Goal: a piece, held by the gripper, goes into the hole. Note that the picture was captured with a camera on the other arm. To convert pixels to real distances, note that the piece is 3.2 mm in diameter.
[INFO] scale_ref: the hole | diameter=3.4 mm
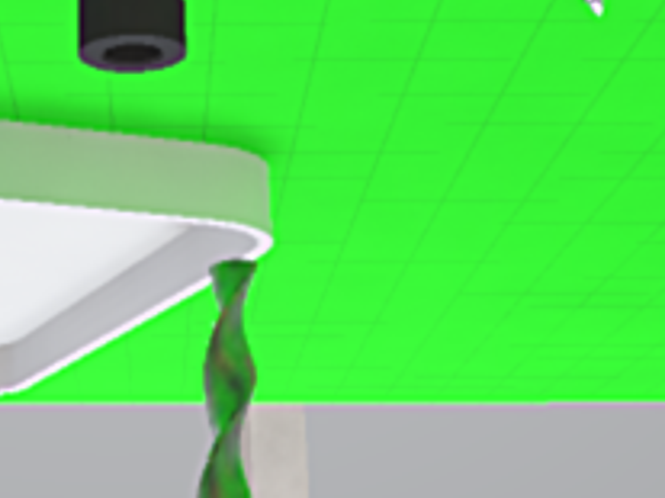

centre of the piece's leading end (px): (233, 266)
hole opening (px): (132, 55)
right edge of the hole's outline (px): (161, 53)
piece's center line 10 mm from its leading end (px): (228, 422)
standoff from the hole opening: 11 mm
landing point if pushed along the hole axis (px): (223, 88)

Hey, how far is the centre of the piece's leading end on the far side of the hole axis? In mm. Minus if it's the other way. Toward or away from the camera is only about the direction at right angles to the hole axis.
7

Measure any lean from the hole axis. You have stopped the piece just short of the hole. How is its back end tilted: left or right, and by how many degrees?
Left, 5°

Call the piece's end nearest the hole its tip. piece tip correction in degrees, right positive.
-5

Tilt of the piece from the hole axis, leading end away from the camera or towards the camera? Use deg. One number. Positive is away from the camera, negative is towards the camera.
22

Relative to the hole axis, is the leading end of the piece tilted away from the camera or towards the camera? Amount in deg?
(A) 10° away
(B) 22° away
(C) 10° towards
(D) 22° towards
B
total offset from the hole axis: 9 mm
